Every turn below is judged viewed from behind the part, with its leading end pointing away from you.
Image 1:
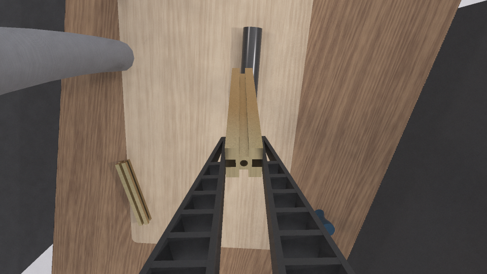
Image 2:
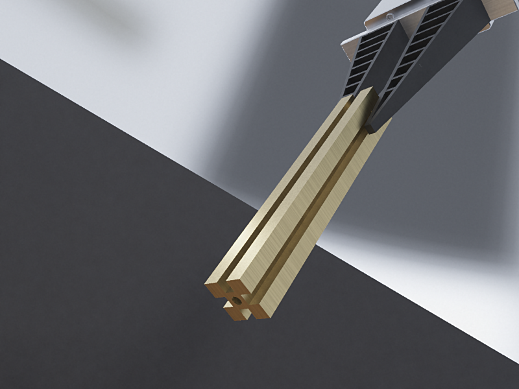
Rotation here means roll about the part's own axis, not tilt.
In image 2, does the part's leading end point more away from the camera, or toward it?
toward

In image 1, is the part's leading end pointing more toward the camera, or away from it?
away
